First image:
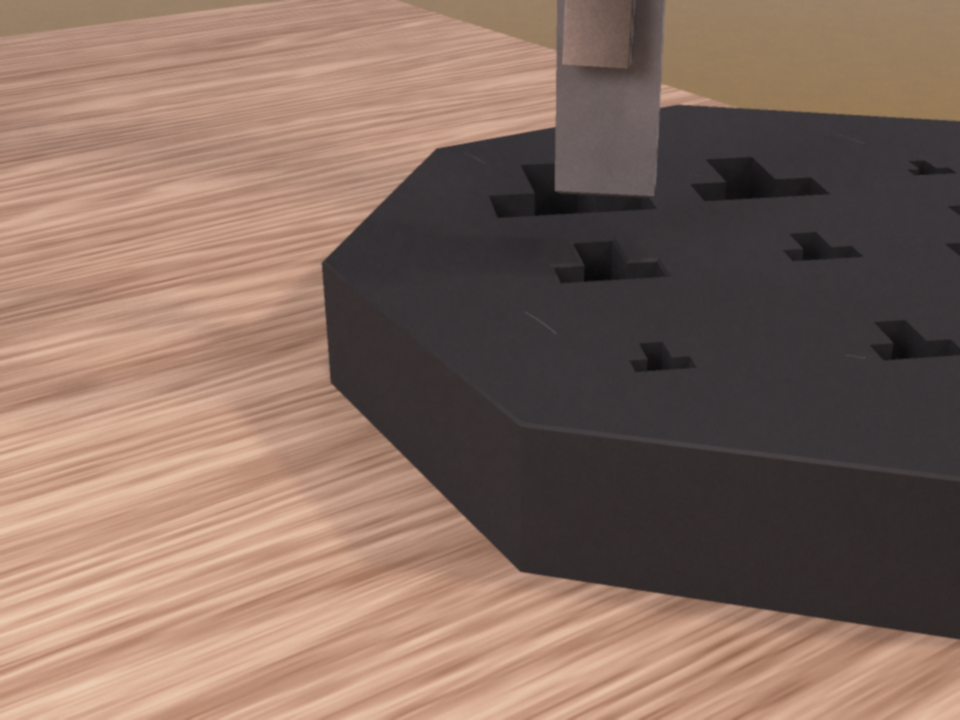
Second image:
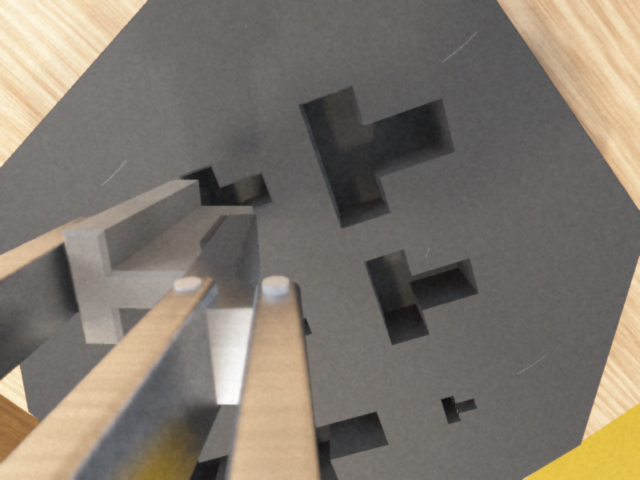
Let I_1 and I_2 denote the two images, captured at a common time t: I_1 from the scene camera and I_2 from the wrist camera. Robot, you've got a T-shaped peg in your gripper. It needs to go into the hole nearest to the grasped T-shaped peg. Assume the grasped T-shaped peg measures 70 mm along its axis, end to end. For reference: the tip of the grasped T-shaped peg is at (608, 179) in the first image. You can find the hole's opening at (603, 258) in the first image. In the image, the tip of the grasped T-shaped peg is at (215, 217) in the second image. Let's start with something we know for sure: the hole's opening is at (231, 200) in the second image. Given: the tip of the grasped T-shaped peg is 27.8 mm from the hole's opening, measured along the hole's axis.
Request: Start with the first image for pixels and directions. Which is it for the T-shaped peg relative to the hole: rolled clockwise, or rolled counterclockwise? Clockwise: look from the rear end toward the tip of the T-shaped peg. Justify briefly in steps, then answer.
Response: Across its tip, its midline runs from (565, 177) to (653, 181)
Matched to the hole, that would run from (565, 182) to (651, 176)
So it's rolled about 18° clockwise
Answer: Clockwise

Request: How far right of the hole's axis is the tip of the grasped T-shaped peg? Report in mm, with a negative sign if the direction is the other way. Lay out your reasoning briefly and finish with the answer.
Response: Tip at (608, 179), hole at (603, 258)
Gap along the axis ≈ 27.8 mm
Pushed straight in, it lands at (605, 259)
Its miss has a component of 2.7 px right
Scale that way ≈ 3.02 px/mm
Offset = 2.7 / 3.02 = 0.9 mm
Answer: 0.9

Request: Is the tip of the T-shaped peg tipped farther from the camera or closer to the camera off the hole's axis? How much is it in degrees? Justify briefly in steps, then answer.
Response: Tip at (608, 179)
30 mm back along its center line: (611, 88)
If it were straight, that would be at (611, 87)
The difference has a component of 1.0 px closer to the camera
At about 0.83 px/mm, that's 1.0 / 0.83 = 1.2 mm
Its rear end leans asin(1.2 / 30) = 2° that way, so its tip points farther from the camera
Answer: Farther, 2 deg
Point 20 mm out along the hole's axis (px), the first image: (605, 201)
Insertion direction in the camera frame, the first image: [0.01, 0.89, 0.45]
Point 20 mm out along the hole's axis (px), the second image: (221, 210)
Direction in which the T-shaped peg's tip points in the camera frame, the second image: [0.06, -0.31, 0.95]
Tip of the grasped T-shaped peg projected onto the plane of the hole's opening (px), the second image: (230, 202)

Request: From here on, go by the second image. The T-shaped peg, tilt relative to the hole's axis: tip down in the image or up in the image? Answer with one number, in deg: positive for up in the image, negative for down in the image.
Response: 0
